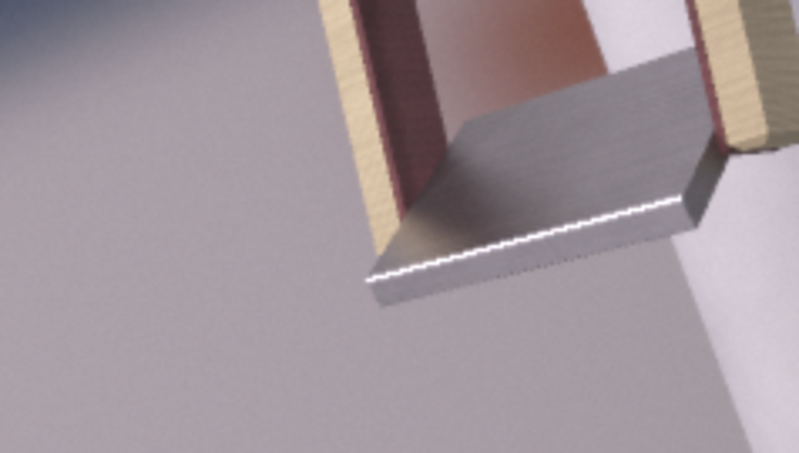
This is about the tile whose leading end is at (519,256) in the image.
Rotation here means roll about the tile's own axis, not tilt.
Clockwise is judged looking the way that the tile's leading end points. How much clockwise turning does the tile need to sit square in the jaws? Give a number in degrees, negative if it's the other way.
2.5

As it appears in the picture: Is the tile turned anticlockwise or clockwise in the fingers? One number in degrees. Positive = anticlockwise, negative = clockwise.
-2.5
